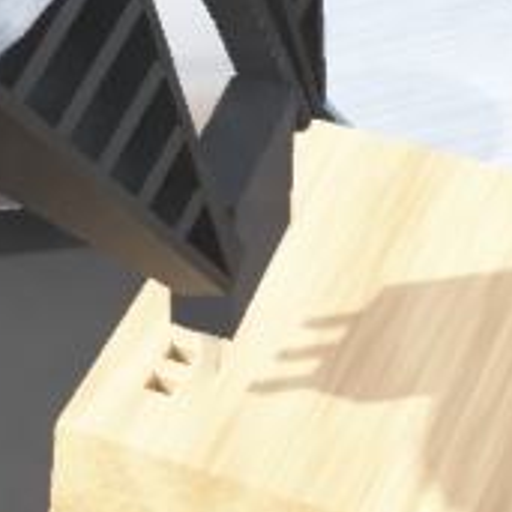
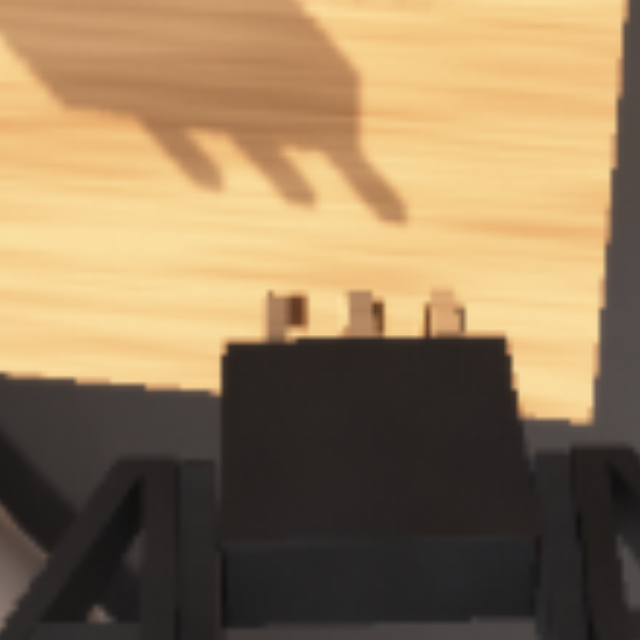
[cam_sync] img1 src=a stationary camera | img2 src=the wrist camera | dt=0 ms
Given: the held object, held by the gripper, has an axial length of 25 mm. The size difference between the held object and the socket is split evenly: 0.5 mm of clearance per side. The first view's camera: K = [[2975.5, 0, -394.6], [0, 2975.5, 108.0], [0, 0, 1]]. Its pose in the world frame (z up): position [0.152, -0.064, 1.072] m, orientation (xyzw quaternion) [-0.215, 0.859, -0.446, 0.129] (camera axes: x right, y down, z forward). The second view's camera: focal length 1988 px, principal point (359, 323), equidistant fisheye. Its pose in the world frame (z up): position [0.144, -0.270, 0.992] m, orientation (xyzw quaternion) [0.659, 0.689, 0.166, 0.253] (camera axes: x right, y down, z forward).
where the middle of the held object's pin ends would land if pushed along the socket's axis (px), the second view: (368, 260)

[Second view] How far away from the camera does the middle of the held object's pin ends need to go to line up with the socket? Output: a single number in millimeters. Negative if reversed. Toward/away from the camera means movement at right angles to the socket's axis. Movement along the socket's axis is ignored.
4

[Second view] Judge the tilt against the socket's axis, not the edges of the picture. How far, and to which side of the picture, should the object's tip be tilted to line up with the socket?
10° to the right

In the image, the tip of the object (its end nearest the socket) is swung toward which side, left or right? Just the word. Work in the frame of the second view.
left
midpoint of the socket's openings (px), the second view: (363, 317)
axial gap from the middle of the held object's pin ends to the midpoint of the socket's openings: 5 mm
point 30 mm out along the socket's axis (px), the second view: (289, 637)
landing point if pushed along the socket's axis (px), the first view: (225, 368)
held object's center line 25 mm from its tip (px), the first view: (233, 141)
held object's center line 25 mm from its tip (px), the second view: (379, 579)
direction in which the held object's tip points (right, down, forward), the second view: [-0.04, -0.58, 0.81]

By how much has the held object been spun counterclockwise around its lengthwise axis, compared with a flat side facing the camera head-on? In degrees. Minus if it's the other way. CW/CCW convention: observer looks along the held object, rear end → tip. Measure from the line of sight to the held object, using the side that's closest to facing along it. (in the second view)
-4
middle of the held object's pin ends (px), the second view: (359, 301)
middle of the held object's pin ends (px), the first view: (229, 330)
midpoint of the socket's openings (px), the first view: (182, 352)
